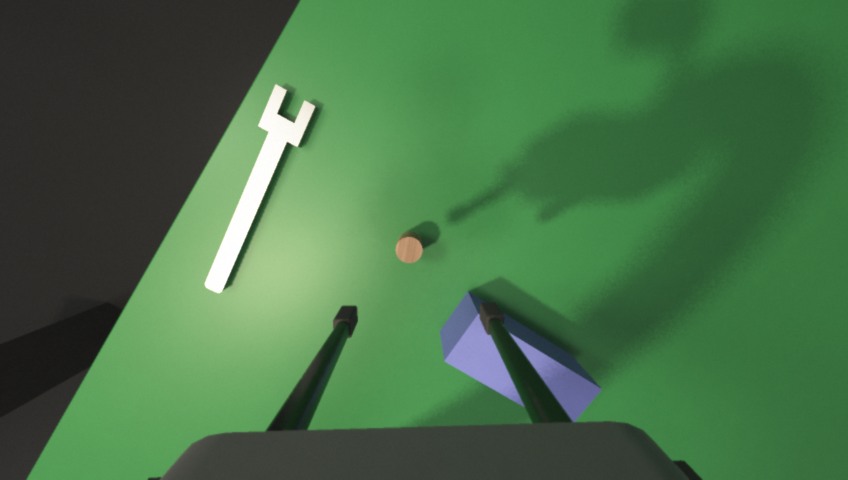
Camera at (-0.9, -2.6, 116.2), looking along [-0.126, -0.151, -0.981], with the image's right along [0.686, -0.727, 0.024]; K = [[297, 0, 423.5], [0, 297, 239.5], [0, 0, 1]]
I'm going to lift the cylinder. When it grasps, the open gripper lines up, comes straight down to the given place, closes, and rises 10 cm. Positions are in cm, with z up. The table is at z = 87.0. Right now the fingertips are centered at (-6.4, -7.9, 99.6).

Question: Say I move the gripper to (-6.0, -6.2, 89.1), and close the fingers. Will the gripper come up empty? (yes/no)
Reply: no
